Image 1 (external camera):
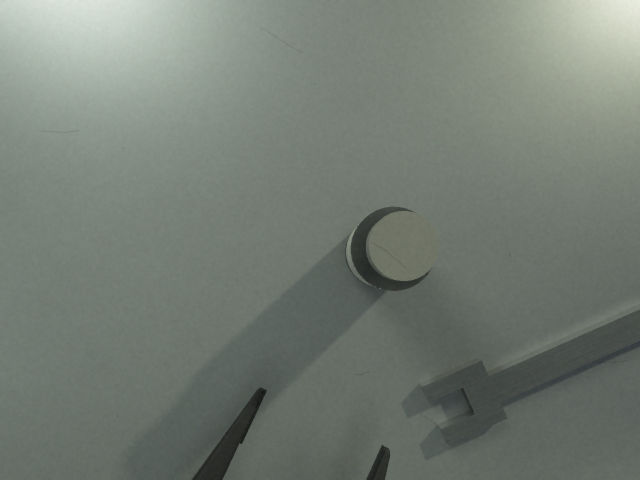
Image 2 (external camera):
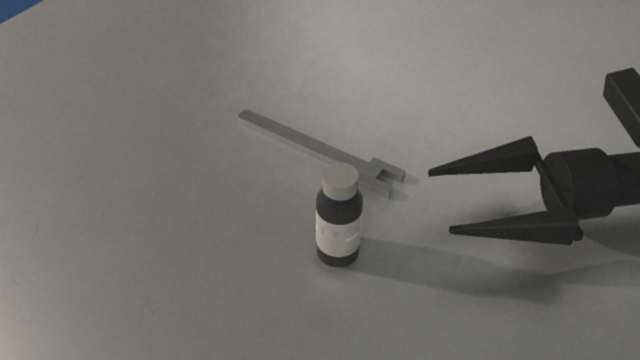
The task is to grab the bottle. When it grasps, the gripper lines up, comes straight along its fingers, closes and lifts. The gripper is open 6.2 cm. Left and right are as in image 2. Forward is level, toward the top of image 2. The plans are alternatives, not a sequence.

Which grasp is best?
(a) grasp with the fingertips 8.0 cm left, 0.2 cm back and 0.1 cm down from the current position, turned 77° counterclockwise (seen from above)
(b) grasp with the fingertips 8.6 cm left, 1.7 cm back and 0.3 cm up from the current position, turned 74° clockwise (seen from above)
(b)
